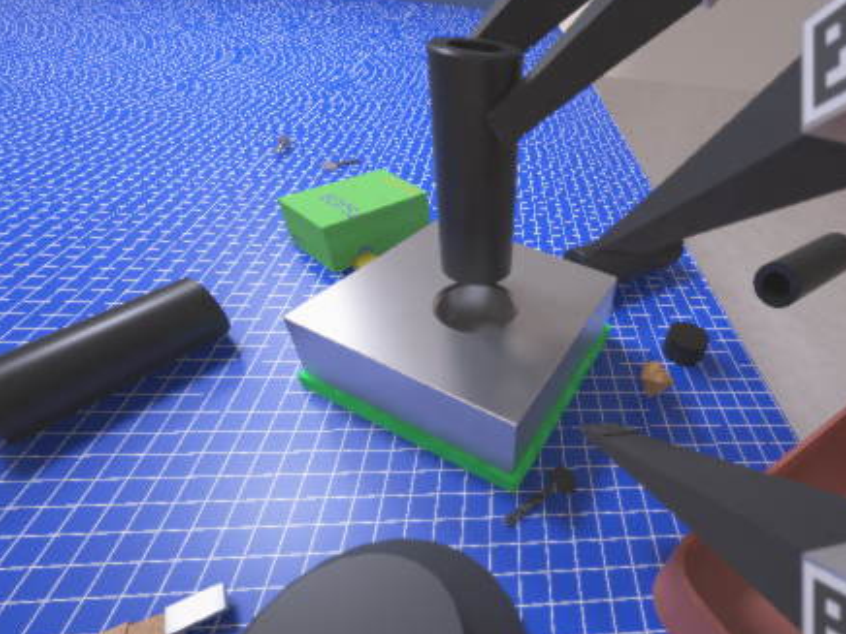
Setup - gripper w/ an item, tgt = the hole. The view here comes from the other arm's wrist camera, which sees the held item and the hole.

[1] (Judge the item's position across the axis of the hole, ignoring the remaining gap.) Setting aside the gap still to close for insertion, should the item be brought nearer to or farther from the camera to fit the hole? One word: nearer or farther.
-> nearer

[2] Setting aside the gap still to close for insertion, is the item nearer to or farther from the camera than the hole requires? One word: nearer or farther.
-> farther

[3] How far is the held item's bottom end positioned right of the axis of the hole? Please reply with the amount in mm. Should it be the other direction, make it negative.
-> 0.7
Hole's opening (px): (476, 304)
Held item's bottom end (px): (476, 265)
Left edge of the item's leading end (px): (440, 264)
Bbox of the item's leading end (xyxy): [440, 247, 511, 285]
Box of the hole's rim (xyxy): [436, 282, 514, 330]
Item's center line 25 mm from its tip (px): (476, 218)
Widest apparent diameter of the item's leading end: 71 px
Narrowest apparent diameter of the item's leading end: 38 px
